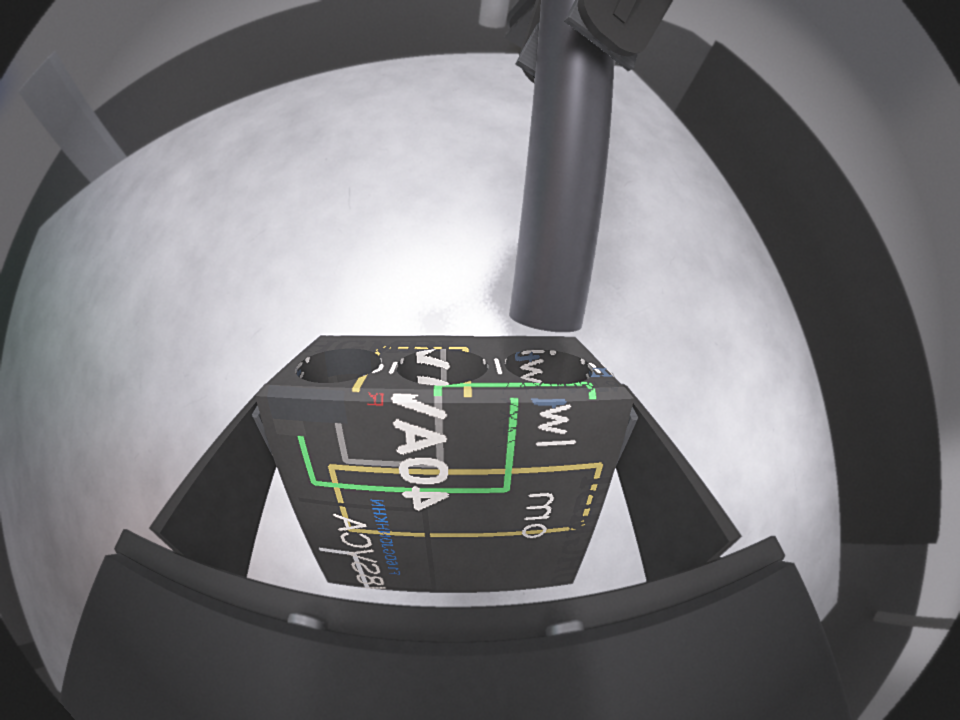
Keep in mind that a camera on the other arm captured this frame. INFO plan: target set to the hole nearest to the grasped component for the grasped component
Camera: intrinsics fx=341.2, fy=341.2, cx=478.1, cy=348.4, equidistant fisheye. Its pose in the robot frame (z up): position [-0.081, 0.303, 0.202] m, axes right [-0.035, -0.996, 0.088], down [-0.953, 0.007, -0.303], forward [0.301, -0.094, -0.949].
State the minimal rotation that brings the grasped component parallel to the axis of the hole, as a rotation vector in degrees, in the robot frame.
[-2, 3, 3]
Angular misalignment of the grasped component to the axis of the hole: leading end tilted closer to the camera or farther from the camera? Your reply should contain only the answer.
farther
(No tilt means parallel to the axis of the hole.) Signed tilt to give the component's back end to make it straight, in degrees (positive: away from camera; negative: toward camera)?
+2°
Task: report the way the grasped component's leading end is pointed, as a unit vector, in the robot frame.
[-0.75, 0.06, -0.65]
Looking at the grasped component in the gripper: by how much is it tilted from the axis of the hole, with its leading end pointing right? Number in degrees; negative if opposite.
-4
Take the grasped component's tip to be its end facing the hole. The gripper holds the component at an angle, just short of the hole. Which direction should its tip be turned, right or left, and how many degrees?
Right, 4 degrees
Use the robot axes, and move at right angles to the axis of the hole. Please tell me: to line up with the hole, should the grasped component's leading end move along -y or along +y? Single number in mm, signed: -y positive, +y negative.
2
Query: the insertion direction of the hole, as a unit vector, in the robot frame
[-0.79, 0.00, -0.61]
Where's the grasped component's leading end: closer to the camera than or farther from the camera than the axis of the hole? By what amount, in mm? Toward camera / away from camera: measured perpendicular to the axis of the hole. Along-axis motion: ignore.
0 mm
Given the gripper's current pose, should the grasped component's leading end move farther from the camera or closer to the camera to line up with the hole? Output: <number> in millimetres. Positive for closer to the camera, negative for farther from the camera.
0
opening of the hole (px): (549, 365)
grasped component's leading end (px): (545, 319)
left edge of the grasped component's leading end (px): (509, 313)
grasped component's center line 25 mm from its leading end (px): (561, 211)
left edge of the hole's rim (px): (504, 360)
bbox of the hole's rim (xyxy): [504, 349, 593, 384]
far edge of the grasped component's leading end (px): (547, 309)
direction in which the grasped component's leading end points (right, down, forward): [-0.09, 0.92, 0.39]
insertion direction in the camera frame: [-0.03, 0.94, 0.34]
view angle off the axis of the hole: 68 degrees
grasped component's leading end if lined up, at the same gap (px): (553, 320)
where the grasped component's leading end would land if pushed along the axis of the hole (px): (541, 364)
